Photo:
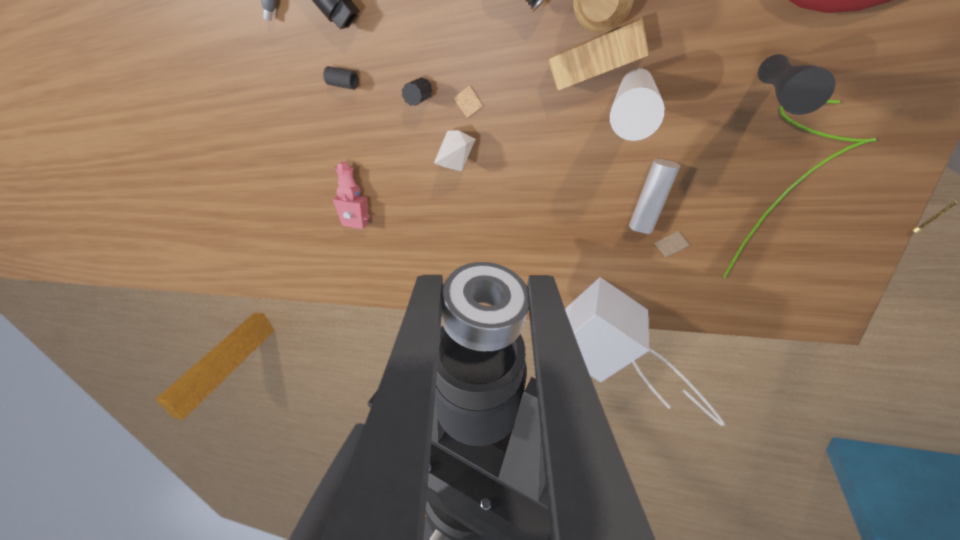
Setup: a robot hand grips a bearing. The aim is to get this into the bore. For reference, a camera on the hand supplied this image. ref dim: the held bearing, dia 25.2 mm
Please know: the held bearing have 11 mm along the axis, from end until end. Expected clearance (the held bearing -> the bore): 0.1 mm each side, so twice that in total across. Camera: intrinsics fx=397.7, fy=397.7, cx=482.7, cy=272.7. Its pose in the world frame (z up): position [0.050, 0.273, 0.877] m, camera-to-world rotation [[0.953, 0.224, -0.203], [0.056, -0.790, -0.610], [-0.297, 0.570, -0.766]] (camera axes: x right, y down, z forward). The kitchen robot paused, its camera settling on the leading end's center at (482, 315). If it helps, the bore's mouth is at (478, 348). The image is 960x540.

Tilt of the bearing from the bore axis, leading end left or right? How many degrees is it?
left, 7 deg

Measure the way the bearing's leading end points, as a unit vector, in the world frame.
[-0.12, -0.98, -0.13]

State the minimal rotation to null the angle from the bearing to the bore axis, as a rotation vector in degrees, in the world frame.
[2, -1, 7]

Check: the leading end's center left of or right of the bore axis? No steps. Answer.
right

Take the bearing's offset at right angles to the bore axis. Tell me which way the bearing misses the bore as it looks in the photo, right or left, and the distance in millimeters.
Right, 1.4 millimeters

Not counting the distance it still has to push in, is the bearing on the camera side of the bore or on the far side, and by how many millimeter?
On the far side, 2.6 mm.

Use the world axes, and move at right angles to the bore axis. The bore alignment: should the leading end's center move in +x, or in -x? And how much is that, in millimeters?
-x, 0.5 mm

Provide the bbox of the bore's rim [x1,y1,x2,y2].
[439, 317, 517, 384]

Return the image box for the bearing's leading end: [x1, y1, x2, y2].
[441, 284, 523, 351]

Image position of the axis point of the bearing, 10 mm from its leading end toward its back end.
(486, 294)

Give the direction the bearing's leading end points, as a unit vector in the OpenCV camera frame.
[-0.13, 0.68, 0.72]

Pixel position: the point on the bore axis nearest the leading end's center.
(477, 322)

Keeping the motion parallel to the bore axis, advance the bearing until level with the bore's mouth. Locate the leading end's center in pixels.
(482, 341)

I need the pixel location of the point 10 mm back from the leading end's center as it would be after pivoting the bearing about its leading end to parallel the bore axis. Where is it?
(482, 294)
